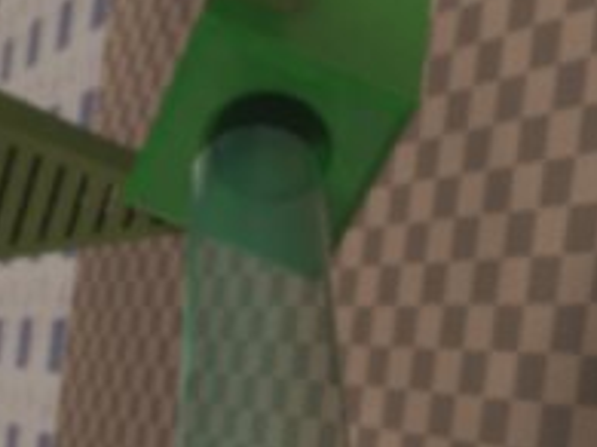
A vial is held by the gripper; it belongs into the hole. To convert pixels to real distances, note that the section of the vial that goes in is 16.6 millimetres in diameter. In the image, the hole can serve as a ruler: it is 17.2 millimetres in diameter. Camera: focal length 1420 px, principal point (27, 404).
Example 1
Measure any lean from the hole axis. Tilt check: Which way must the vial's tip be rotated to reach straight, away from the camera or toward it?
The tip must be rotated 2° toward the camera.

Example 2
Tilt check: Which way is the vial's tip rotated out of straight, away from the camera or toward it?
The tip is rotated 2° away from the camera.

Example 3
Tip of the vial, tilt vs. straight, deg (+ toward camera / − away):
-2°

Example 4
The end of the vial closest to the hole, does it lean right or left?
It leans left.

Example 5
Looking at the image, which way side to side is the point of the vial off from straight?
Left

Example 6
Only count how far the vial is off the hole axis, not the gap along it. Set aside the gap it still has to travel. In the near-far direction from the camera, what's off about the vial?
It's too near the camera.
